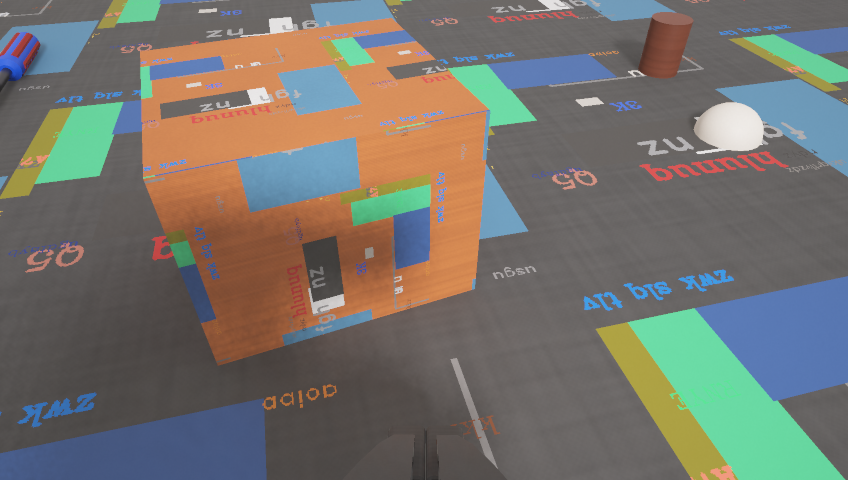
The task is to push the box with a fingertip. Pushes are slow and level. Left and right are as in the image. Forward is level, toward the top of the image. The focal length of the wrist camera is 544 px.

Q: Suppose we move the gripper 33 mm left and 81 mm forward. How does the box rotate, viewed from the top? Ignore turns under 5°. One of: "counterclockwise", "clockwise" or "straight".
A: straight
